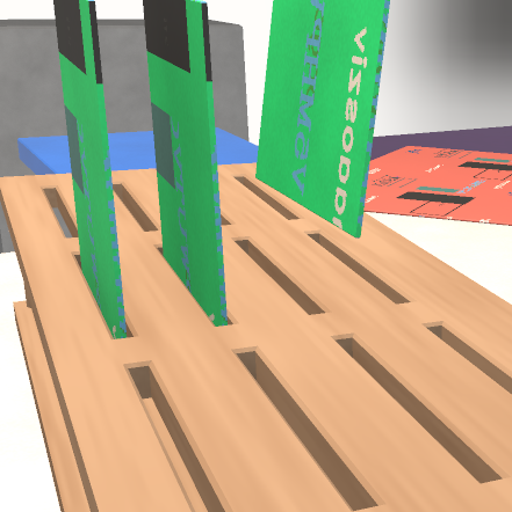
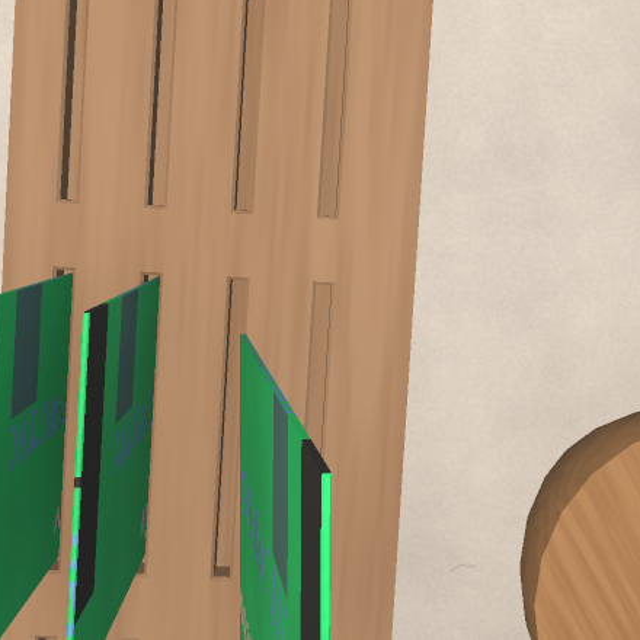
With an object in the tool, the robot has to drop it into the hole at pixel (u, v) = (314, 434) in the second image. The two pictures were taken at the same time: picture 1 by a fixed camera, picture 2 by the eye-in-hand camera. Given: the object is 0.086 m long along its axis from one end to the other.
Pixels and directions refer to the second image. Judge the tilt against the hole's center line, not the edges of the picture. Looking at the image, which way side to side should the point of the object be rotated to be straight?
Right

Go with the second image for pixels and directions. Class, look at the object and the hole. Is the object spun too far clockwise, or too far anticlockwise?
anticlockwise

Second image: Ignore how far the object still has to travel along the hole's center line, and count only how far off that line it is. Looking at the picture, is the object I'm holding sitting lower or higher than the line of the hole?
lower

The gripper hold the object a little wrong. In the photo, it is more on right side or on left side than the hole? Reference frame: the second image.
Left side
